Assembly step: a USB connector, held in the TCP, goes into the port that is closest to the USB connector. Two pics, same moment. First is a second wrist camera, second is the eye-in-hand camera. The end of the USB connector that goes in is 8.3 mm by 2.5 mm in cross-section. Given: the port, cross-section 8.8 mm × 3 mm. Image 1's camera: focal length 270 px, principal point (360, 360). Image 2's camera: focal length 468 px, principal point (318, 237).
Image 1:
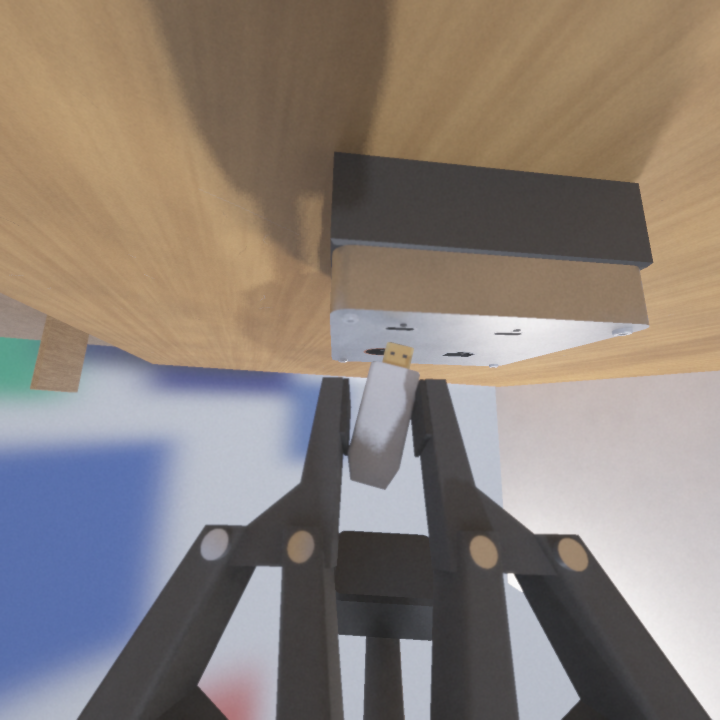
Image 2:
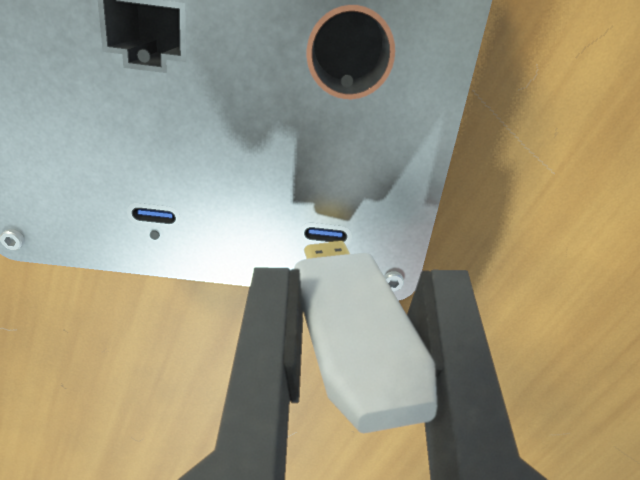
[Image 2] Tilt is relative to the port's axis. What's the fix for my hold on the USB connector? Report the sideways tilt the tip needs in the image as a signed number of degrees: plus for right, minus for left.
13°
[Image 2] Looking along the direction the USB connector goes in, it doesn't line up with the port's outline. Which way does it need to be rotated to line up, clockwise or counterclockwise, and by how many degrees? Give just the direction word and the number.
clockwise 6
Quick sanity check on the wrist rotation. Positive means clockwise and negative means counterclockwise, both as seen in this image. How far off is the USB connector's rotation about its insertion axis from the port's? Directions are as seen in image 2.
-6°
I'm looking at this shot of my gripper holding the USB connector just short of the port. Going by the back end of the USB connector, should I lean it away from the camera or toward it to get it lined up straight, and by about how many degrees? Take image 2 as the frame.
Toward the camera, 2°
